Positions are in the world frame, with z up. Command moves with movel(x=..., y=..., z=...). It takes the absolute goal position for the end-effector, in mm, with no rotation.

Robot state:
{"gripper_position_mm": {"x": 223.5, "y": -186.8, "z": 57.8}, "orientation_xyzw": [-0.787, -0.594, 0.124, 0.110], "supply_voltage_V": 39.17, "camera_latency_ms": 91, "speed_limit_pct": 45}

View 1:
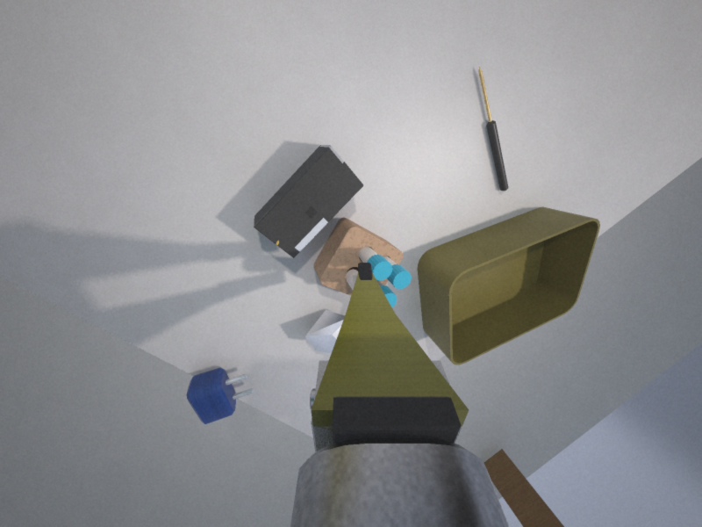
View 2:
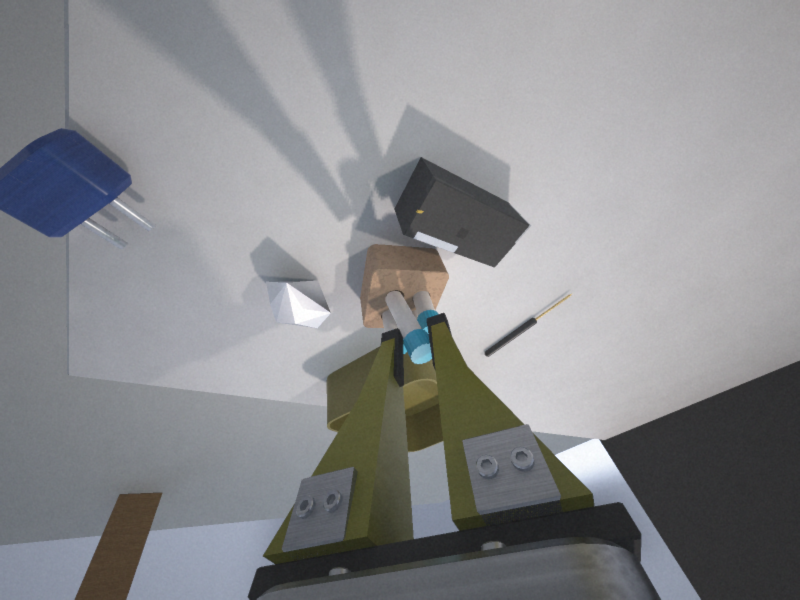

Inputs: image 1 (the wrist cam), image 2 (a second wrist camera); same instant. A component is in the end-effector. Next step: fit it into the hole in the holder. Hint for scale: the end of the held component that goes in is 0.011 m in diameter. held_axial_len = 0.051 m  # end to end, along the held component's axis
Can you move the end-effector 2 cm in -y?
movel(x=223.5, y=-206.8, z=57.8)
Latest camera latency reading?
91 ms
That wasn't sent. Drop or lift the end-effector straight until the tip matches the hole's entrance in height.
movel(x=223.5, y=-186.8, z=56.6)
